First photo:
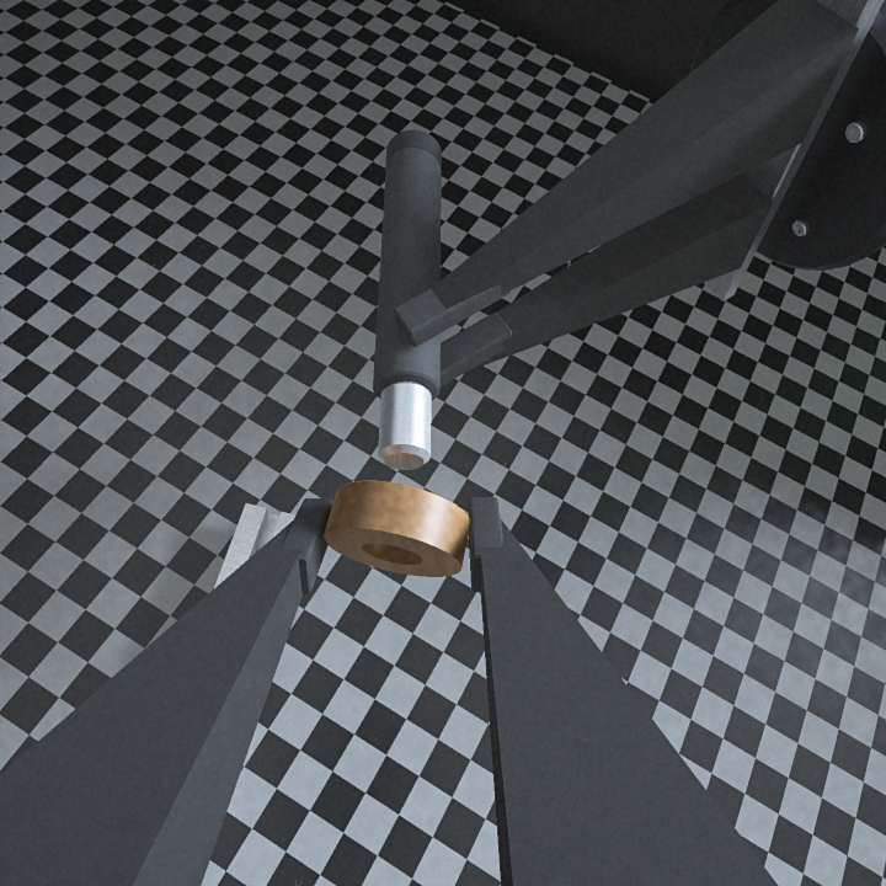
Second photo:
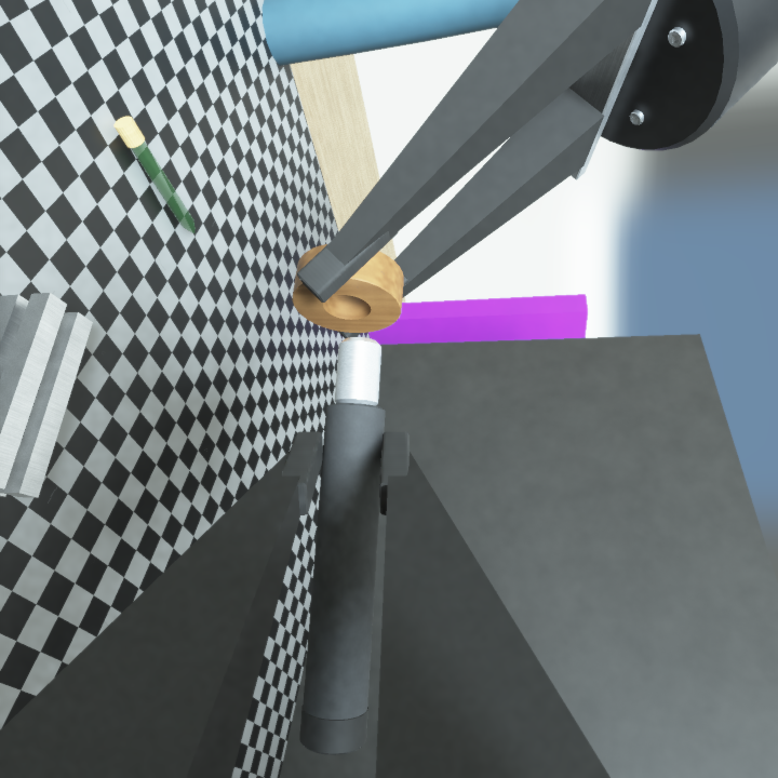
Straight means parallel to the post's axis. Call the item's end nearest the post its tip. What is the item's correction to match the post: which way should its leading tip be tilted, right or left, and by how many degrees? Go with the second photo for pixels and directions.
Right, 2.0 degrees
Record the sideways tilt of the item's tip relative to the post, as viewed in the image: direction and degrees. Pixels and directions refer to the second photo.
Left, 2.0°
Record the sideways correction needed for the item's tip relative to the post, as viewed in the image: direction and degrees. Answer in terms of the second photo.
Right, 2.0°
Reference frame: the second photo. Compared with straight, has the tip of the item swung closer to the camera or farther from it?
closer
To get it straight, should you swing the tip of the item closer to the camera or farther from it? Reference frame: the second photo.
farther
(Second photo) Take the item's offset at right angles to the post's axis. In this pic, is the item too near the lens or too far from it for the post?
Too far
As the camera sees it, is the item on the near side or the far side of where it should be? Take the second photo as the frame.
the far side
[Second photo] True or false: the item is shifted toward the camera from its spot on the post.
False
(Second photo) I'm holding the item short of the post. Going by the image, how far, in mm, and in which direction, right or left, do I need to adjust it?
5 mm, right
